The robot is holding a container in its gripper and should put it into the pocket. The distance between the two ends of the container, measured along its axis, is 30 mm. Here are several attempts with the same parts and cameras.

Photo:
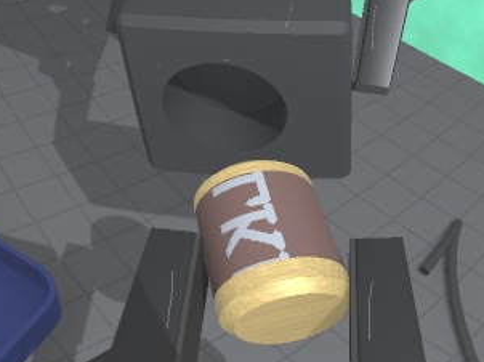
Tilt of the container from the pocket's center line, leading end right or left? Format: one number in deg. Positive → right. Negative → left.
-18

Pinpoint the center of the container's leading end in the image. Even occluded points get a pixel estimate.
(251, 190)

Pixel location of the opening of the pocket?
(223, 110)

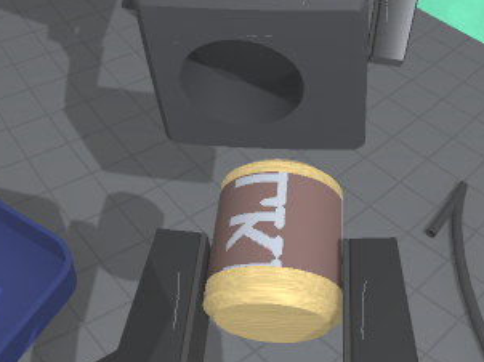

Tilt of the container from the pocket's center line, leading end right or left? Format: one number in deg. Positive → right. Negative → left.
0

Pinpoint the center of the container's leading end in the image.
(282, 186)

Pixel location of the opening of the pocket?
(241, 85)

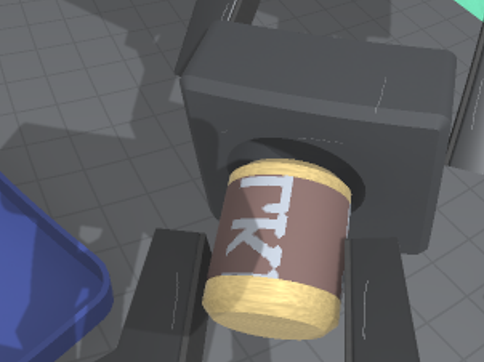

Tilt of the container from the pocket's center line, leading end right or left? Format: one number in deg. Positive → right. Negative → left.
-8

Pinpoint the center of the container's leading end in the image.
(291, 181)

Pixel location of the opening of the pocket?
(294, 181)

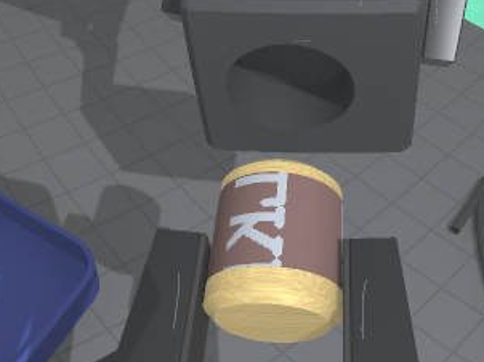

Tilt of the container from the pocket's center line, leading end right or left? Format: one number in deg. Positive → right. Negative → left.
0

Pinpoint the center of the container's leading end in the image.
(282, 186)

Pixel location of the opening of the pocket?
(289, 90)

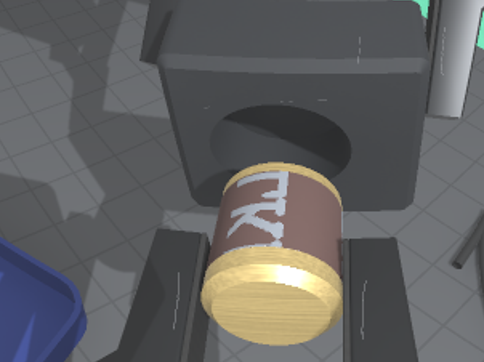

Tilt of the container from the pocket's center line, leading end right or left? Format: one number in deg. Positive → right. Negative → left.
1

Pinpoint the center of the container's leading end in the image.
(282, 198)

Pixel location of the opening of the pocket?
(280, 150)
